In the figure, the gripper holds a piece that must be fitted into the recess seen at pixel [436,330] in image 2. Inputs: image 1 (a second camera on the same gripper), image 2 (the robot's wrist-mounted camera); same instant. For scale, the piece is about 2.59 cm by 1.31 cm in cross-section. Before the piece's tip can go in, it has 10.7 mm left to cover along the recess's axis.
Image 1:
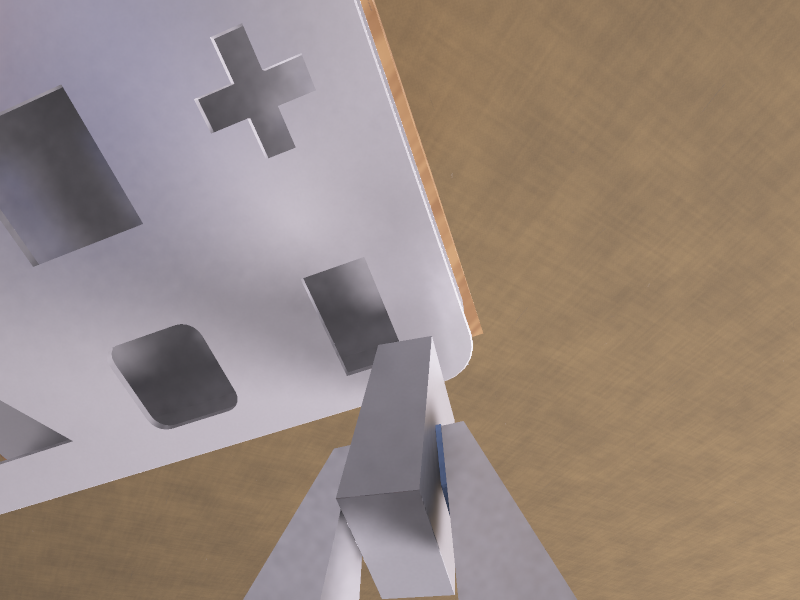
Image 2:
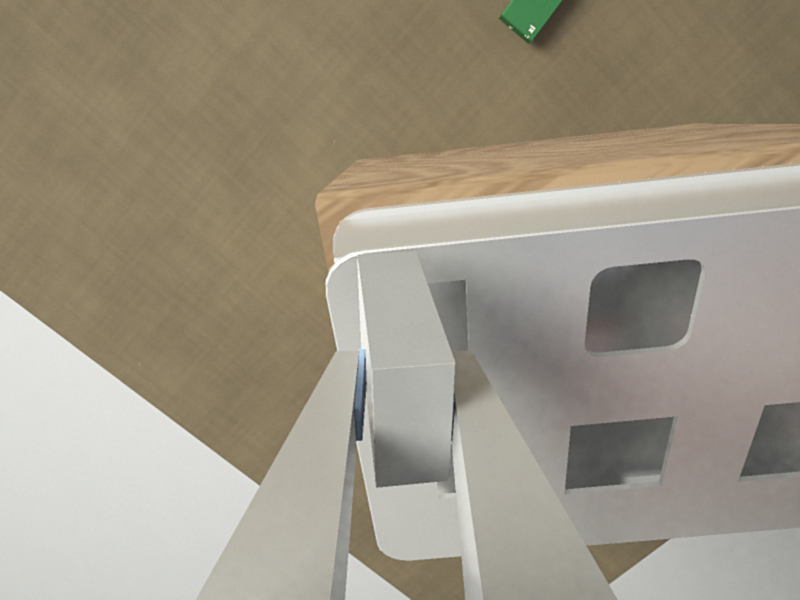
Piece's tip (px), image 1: (417, 383)
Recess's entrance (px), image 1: (355, 319)
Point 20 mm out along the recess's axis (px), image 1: (343, 358)
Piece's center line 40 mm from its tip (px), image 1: (400, 531)
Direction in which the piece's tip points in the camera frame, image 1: [0.09, -0.45, 0.89]
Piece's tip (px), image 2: (387, 302)
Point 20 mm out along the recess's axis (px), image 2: (442, 380)
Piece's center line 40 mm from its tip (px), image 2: (410, 416)
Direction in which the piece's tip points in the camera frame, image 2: [-0.12, -0.48, 0.87]
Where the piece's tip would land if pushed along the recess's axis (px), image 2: (387, 279)
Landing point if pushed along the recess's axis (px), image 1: (417, 361)
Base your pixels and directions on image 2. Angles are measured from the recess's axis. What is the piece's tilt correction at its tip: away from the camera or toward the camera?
The tip needs 3° toward the camera.
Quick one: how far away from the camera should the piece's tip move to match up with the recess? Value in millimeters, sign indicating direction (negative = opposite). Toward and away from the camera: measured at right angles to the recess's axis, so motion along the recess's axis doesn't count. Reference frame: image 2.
17
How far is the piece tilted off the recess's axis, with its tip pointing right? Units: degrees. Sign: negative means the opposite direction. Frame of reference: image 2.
-6
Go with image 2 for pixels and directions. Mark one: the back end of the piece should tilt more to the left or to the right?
left
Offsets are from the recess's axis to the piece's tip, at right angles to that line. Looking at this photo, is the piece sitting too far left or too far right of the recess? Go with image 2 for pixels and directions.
It's sitting too far left.
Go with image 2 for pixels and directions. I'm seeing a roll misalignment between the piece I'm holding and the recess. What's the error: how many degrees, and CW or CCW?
6° CW
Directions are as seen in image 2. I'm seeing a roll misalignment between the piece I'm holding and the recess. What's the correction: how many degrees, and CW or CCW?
6° CCW
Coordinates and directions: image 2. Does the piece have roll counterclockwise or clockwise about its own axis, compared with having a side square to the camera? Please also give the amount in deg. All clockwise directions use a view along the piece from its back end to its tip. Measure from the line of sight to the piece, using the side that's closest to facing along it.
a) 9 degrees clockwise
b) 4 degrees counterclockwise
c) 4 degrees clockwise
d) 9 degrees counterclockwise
a
